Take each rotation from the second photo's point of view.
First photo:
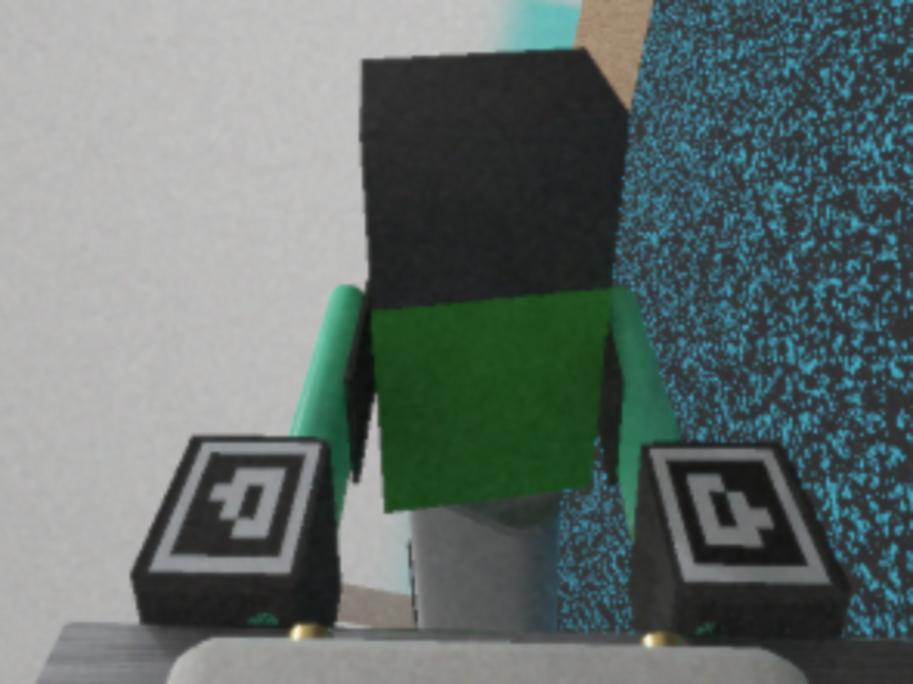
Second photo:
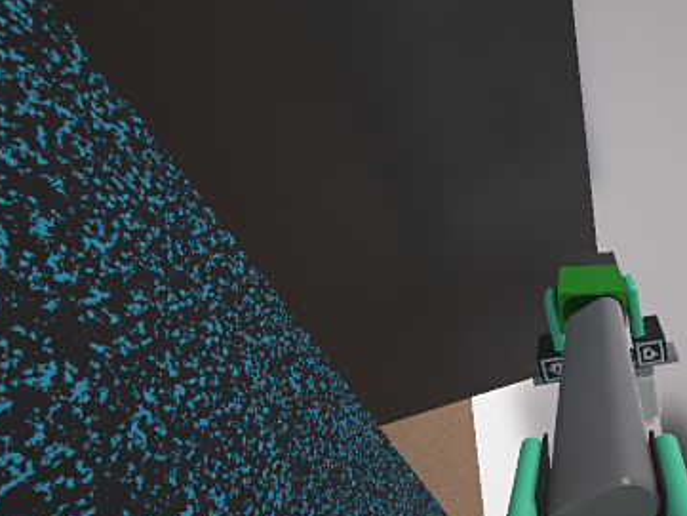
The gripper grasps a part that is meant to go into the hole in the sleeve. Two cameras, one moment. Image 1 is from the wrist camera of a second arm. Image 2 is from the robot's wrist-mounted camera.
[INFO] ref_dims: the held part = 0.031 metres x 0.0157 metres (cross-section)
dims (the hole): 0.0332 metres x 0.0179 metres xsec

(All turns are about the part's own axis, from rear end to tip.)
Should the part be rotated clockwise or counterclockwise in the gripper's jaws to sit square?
clockwise

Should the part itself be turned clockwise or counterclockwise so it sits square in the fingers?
clockwise
